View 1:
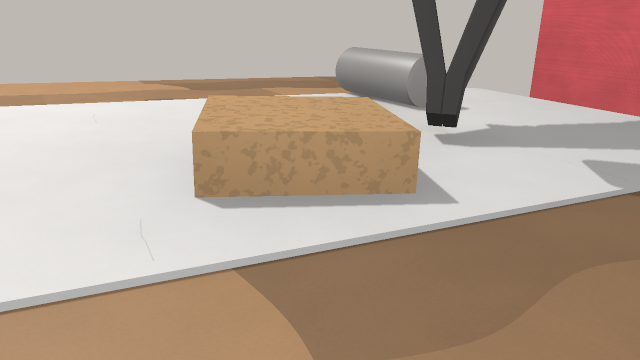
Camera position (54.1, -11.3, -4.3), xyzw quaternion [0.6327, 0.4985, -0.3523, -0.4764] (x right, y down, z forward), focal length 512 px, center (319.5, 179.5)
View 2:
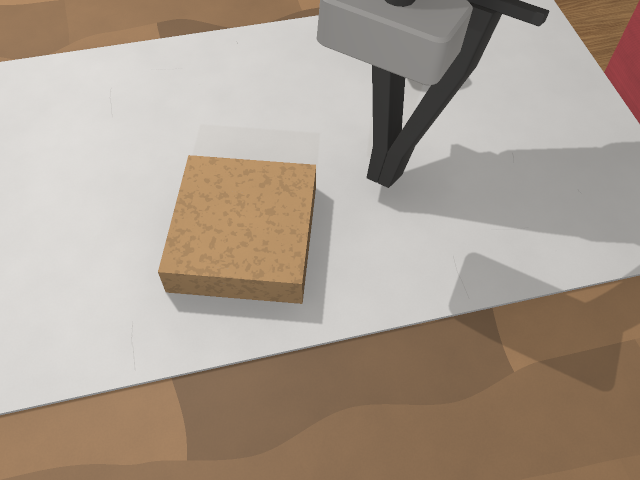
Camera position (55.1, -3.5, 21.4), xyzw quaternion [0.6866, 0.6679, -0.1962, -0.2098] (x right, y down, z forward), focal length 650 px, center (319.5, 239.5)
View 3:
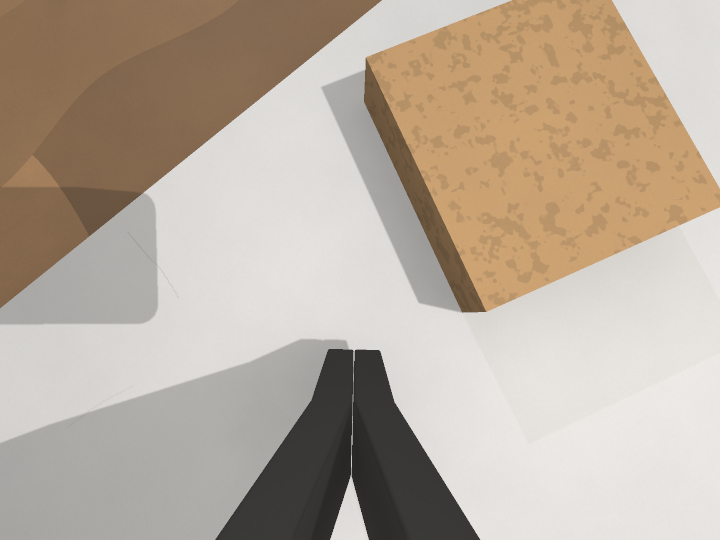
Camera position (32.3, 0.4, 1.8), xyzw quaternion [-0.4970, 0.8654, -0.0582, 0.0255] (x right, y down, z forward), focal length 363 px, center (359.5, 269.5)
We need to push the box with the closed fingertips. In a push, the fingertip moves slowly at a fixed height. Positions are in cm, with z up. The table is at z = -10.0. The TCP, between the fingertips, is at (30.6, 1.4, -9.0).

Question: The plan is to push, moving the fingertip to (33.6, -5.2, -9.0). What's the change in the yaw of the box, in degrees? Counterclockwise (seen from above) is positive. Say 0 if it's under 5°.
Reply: 0

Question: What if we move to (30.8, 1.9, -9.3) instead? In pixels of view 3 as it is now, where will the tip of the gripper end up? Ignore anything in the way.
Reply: (337, 386)

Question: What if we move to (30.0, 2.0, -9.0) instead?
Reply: (346, 414)

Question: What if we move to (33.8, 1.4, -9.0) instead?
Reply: (299, 290)
